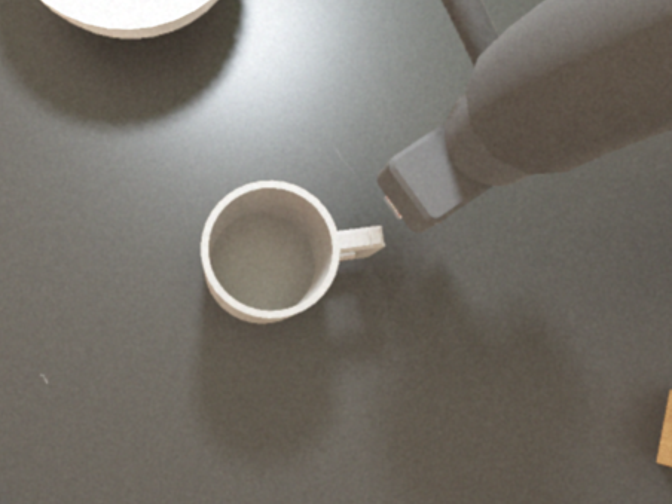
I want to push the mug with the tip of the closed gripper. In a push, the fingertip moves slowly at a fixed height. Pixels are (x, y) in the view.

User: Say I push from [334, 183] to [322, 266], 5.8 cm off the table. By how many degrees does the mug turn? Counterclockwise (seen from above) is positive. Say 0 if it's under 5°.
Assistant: -30
